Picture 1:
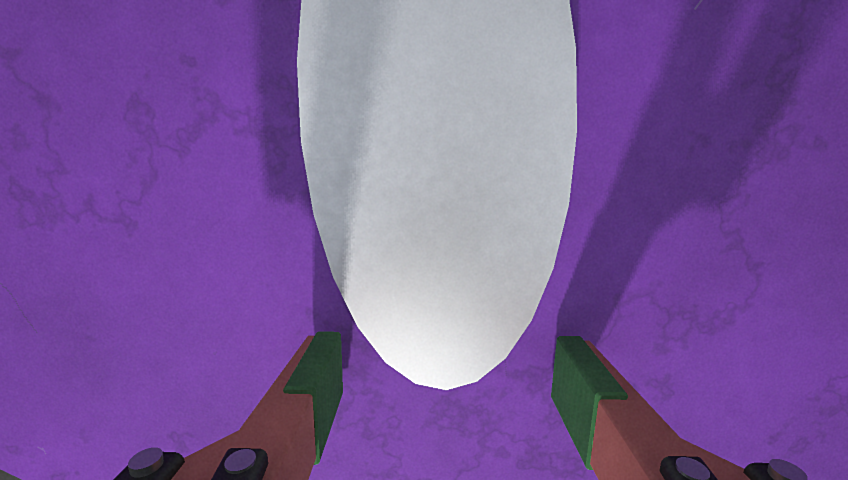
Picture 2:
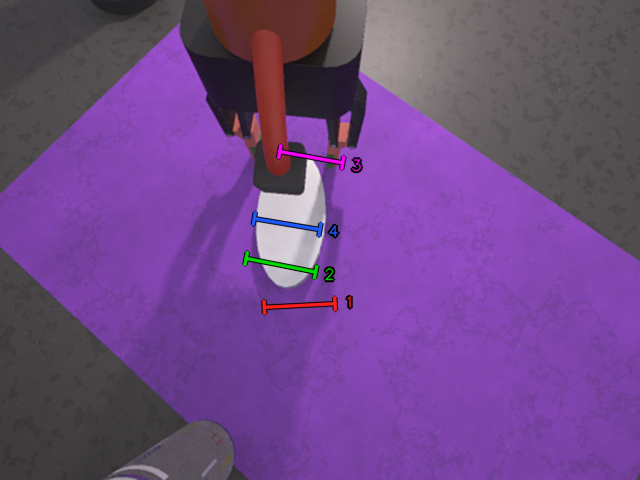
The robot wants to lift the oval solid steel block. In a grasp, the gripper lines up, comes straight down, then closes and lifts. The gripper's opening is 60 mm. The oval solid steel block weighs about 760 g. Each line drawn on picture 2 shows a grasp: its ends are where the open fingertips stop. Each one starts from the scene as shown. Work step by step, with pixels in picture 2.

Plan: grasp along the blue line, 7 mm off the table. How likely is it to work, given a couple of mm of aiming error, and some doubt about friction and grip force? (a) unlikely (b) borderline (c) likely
Open fingertips: (254, 218) and (319, 229)
Way in: a finger hits the oval solid steel block at (322, 216).
Answer: a

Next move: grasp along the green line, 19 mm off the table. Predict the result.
Open fingertips: (246, 258) and (315, 272)
Way in: clear.
Between the pads: nothing. They close 3 mm short of it.
Answer: The fingers miss it, and close on air.
